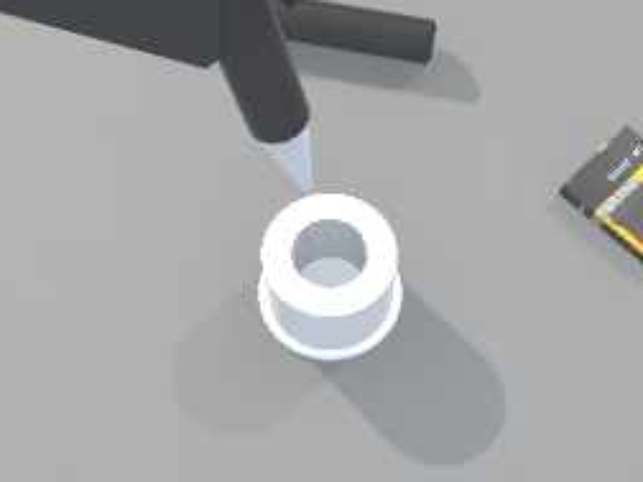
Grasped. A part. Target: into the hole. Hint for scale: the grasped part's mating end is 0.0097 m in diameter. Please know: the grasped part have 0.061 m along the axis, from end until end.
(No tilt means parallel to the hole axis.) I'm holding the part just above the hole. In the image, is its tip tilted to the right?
Yes
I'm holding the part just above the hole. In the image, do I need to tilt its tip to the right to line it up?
No
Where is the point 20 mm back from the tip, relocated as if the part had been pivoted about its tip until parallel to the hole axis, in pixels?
[303, 126]
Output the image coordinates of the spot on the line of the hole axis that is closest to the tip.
[327, 181]
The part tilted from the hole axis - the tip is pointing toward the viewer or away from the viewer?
toward
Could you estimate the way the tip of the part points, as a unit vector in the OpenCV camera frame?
[0.19, 0.44, 0.88]
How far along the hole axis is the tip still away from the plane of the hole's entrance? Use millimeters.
30 mm
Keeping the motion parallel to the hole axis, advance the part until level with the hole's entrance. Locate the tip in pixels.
[311, 257]
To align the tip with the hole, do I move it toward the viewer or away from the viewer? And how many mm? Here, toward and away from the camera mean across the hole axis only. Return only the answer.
1 mm away
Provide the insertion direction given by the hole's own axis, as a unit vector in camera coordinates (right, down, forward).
[-0.02, 0.35, 0.93]
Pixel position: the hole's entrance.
[329, 252]
